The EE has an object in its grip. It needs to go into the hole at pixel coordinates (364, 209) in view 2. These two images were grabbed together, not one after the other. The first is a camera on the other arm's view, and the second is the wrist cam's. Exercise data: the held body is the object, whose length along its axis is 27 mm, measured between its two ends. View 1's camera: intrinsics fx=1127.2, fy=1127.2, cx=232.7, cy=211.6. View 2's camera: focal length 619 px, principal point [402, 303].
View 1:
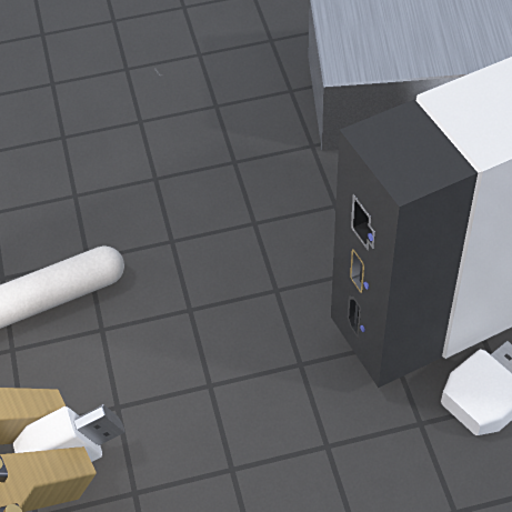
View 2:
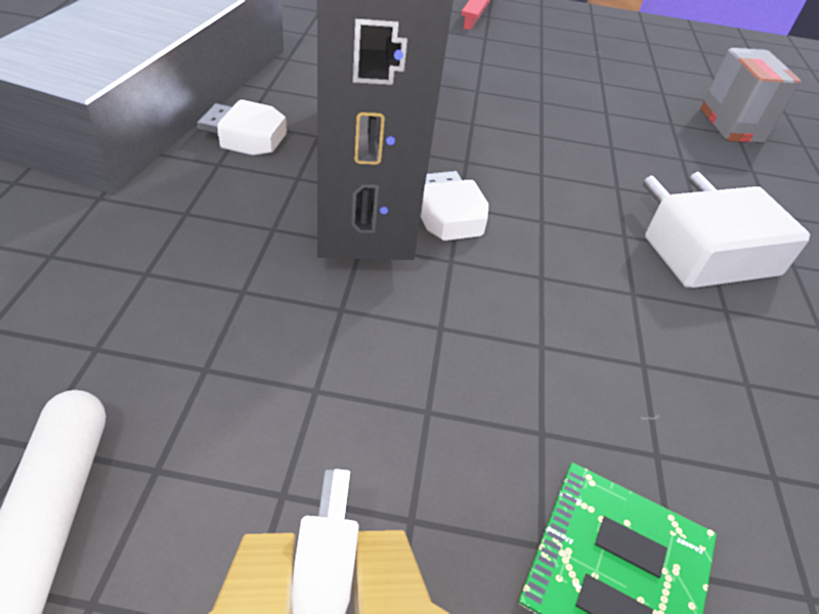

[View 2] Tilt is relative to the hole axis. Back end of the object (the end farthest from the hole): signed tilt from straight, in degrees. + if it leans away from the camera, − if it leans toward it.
18.1°

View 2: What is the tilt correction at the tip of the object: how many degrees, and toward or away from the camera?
18.1° away from the camera

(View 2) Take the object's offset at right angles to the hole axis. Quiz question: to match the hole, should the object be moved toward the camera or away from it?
Toward it

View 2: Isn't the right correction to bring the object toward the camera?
Yes

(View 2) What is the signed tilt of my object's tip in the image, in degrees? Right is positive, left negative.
8.1°

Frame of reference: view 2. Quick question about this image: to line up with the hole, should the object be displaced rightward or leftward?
It should be displaced rightward.

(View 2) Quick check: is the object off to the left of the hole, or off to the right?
It's off to the left.

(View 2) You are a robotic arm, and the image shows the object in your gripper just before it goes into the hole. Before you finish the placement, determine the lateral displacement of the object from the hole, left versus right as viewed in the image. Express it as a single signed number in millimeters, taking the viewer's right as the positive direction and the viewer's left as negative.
-7 mm
